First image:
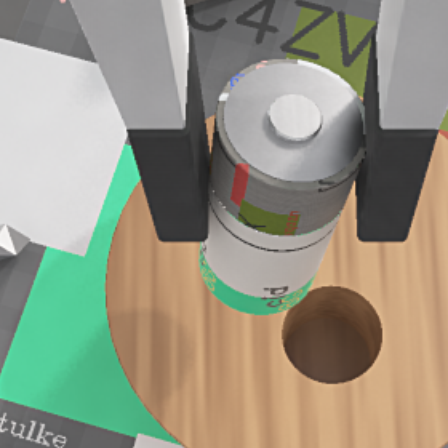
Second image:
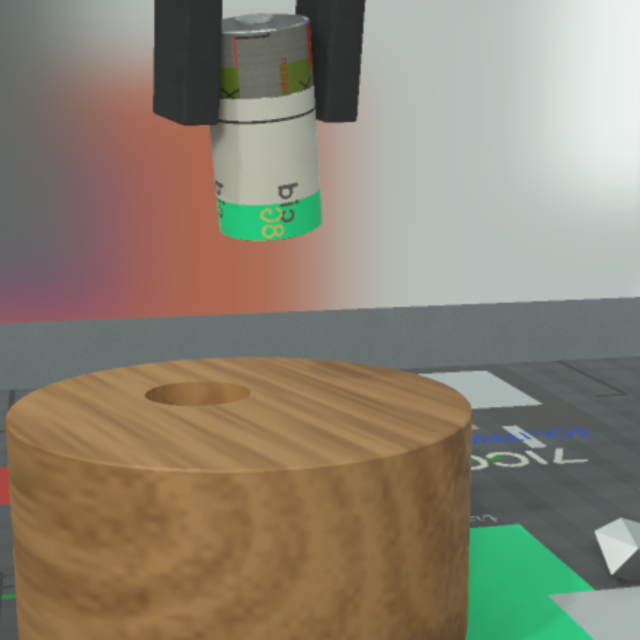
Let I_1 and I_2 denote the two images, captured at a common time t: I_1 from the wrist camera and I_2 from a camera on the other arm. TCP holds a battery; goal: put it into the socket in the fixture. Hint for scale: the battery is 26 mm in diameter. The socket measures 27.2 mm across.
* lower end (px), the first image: (257, 262)
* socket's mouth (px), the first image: (332, 334)
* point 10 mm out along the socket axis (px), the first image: (334, 325)
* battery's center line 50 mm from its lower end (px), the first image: (294, 120)
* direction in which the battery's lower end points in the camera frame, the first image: [-0.15, 0.35, 0.92]
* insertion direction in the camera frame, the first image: [0.00, 0.20, 0.98]
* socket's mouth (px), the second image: (197, 393)
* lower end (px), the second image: (271, 225)
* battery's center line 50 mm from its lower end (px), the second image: (254, 21)
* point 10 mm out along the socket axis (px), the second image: (196, 355)
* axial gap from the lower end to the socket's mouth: 42 mm
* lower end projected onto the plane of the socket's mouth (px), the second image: (273, 389)
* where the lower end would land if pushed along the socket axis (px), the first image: (263, 313)
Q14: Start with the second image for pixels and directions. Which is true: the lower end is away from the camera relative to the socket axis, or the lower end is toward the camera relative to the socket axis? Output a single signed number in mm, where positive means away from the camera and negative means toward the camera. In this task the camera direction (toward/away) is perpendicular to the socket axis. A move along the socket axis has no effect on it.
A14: 2
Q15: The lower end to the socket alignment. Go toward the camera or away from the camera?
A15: toward
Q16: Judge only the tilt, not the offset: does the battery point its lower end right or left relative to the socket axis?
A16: right
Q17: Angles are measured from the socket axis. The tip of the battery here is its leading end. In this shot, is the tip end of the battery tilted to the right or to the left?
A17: It's tilted to the right.
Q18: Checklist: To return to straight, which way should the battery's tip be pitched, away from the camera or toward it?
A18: The tip should be pitched 12° toward the camera.
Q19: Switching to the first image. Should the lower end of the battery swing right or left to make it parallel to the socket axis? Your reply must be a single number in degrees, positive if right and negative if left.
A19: 9
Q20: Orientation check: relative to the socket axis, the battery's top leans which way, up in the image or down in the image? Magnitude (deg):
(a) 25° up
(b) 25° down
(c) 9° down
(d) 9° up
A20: d
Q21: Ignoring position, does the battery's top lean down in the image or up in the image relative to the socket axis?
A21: up
